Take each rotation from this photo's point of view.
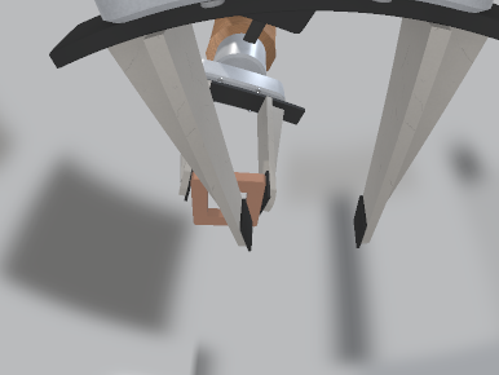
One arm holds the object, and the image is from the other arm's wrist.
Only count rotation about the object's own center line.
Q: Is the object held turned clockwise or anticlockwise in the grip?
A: Anticlockwise

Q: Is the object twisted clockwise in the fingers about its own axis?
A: No
